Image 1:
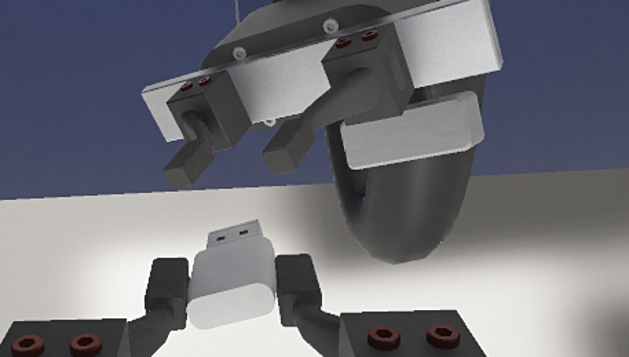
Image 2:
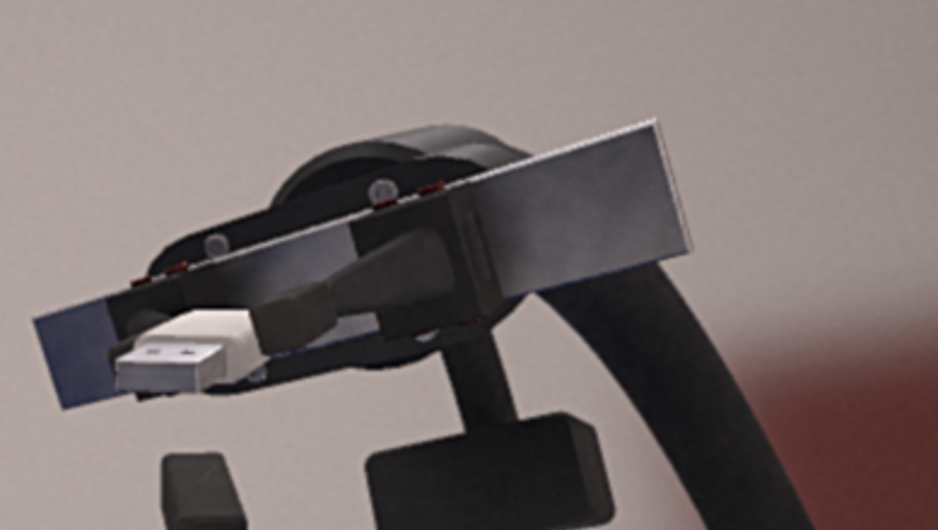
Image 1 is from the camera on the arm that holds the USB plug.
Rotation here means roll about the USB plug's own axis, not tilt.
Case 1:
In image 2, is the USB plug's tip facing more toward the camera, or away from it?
Toward

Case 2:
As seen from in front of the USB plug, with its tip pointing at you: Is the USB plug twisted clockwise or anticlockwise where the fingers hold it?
Clockwise

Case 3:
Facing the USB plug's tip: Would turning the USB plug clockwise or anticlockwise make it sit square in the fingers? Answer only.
Anticlockwise

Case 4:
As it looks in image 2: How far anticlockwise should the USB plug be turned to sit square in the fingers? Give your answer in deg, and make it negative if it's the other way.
16
